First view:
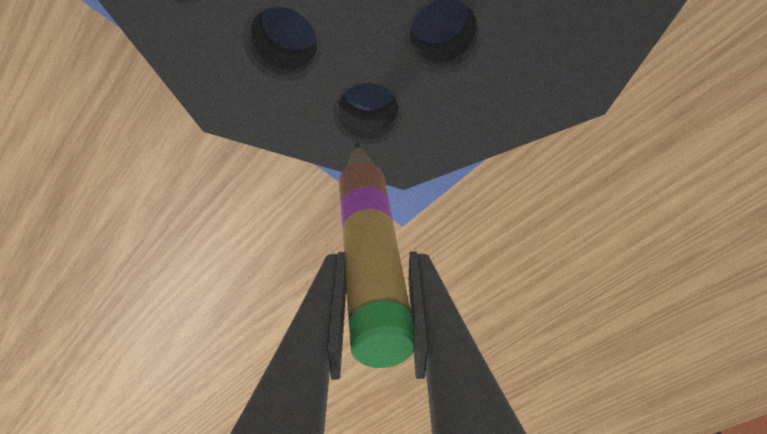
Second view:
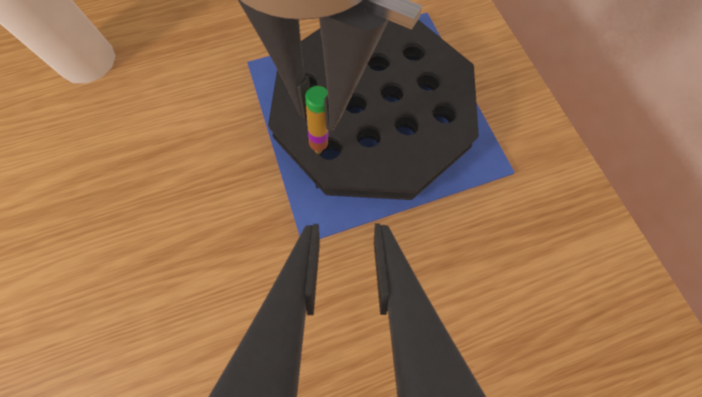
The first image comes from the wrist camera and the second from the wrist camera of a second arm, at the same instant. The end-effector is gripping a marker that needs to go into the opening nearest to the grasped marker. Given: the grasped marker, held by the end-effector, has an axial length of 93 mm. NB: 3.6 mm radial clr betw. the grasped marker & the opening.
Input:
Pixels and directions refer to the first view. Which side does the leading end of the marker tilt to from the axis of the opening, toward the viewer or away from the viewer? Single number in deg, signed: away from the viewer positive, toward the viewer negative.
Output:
1
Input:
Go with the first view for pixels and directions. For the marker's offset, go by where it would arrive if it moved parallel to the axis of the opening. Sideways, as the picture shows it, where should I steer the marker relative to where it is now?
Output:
Further right
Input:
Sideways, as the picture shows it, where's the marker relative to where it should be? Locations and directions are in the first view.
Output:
Too far left
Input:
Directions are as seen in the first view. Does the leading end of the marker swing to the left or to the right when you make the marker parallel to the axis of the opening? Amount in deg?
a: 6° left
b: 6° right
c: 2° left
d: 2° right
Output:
b
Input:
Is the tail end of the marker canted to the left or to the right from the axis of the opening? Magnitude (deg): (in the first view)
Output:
Right, 6°
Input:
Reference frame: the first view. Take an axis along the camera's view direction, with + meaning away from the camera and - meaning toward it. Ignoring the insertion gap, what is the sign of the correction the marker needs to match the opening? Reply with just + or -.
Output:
-
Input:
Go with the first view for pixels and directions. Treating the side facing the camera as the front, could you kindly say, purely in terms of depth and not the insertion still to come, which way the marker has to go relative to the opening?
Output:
Toward the front
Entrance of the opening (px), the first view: (368, 114)
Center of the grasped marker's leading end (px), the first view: (357, 144)
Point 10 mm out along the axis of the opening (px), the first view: (367, 127)
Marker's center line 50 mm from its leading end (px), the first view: (368, 230)
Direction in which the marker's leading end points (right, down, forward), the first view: [-0.11, -0.63, 0.77]
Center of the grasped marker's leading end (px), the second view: (318, 154)
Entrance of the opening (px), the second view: (329, 147)
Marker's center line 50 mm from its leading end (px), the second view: (318, 127)
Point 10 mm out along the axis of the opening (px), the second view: (328, 142)
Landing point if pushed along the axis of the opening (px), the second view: (318, 155)
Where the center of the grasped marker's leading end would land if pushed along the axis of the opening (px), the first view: (357, 141)
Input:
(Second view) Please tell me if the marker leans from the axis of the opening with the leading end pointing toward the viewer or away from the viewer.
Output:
Away
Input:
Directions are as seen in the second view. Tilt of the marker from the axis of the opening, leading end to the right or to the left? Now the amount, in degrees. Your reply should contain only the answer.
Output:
Left, 5°
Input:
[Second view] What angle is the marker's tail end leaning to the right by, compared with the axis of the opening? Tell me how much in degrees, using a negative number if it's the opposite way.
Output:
5
